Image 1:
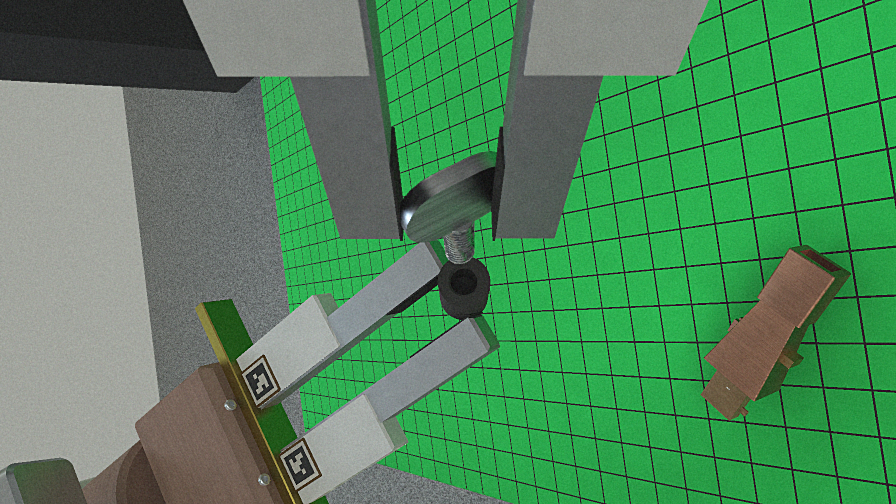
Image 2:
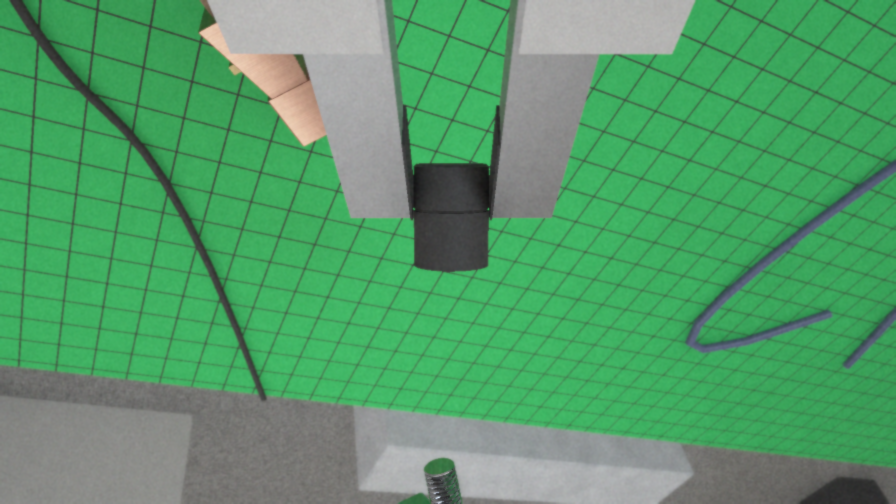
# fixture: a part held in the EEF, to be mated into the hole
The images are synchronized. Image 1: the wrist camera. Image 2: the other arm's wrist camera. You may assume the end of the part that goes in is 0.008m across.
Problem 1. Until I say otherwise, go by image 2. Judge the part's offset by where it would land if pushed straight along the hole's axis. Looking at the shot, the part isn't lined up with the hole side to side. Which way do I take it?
Right

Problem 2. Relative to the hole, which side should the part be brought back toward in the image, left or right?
Right

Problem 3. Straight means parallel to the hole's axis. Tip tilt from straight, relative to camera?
4.3° toward the camera.

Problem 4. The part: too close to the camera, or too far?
Too close

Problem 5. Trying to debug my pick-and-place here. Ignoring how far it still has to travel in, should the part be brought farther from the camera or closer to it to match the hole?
Farther

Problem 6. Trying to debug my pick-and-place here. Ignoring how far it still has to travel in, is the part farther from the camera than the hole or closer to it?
Closer

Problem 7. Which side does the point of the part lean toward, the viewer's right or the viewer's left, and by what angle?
The viewer's left, 10.1°

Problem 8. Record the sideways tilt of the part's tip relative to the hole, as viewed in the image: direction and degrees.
Left, 10.1°
